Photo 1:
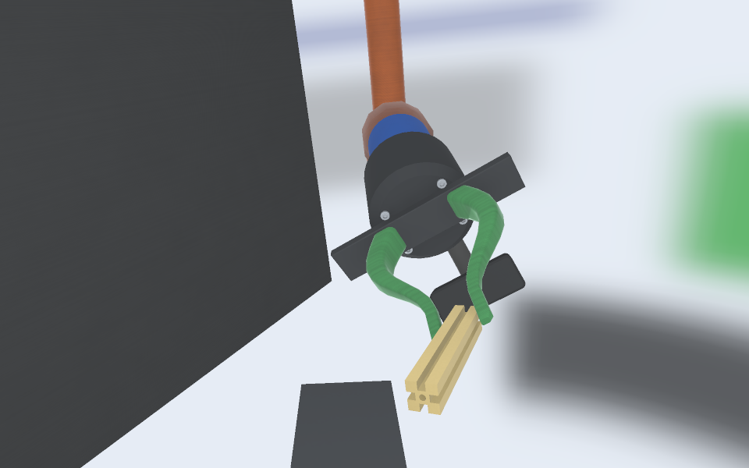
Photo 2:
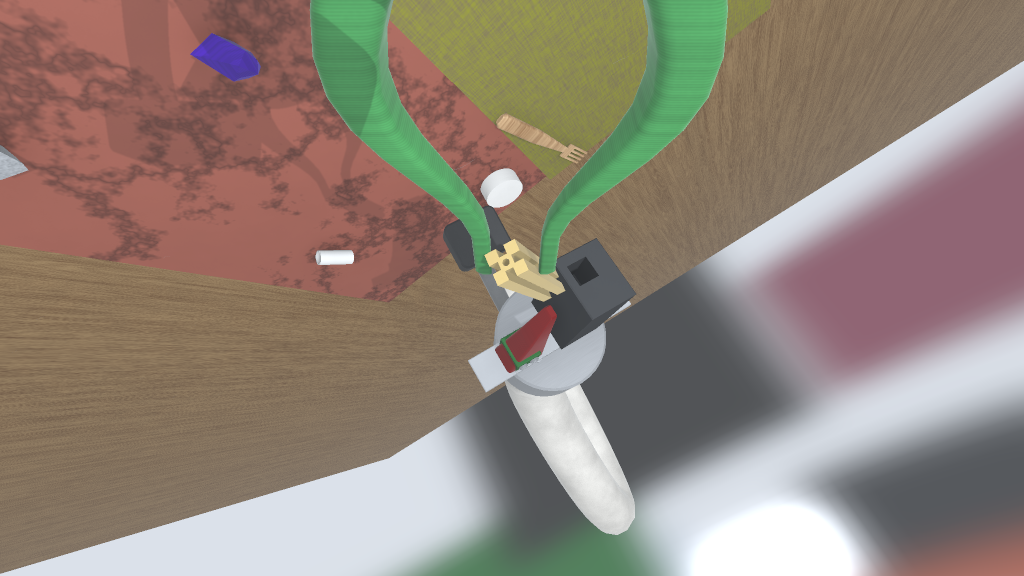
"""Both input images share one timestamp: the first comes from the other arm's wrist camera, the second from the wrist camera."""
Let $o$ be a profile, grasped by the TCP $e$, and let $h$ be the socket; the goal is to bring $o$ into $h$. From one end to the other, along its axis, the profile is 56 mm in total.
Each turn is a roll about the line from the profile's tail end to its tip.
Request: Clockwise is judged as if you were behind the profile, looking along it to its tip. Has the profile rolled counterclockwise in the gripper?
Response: Yes

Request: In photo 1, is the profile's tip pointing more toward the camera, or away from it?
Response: Toward

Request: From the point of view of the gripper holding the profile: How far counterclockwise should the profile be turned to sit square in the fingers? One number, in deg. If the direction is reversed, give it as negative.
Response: -24

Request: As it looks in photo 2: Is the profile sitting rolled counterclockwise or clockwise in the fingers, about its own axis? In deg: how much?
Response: Counterclockwise, 24°

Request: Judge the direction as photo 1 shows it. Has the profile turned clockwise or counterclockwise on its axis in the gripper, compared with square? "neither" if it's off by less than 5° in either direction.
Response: Clockwise
